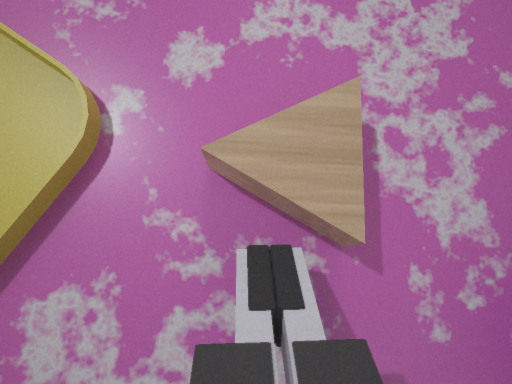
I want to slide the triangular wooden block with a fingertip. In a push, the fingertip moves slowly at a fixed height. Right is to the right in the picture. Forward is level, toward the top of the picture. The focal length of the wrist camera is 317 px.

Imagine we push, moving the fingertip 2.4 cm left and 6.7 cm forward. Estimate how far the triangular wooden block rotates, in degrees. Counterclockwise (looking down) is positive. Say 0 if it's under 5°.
-33

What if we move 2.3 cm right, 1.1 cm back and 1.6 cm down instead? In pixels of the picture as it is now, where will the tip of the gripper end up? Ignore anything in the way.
(316, 287)

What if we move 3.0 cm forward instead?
(268, 192)

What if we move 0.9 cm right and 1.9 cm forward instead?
(288, 216)

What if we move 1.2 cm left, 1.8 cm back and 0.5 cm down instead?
(238, 307)
